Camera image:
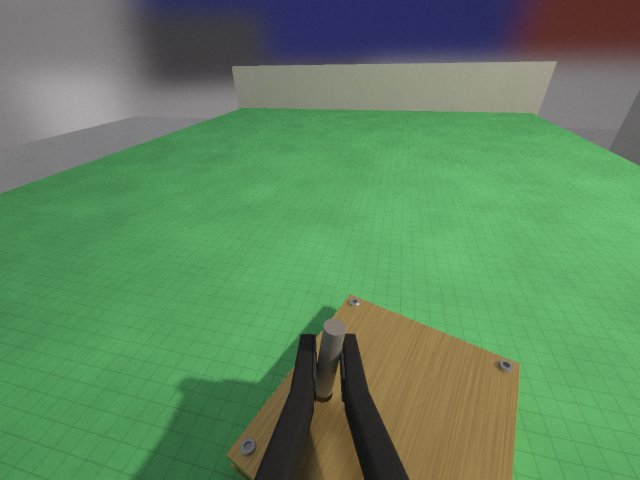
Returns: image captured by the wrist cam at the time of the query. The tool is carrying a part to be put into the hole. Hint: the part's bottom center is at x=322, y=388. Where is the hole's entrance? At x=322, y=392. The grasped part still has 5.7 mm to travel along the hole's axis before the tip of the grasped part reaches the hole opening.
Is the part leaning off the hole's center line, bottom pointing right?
no
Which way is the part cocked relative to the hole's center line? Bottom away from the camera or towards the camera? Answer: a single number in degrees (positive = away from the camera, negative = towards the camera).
-3.3
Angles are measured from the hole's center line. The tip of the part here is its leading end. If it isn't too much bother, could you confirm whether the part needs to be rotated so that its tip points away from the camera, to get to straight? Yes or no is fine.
Yes
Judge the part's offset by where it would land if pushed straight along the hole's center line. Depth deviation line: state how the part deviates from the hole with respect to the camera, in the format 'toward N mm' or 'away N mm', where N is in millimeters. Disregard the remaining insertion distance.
toward 1 mm
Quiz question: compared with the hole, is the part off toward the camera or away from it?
Toward it
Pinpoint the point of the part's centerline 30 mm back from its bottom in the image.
x=333, y=333
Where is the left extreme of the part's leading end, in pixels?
x=313, y=387
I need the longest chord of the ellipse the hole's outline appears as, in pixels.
20 px
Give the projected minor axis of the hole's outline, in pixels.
19 px
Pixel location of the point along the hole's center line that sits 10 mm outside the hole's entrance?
x=322, y=378
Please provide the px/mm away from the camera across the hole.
2.5
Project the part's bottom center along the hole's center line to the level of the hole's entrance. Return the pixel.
x=322, y=396
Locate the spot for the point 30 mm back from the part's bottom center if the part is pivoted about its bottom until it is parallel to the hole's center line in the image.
x=321, y=336
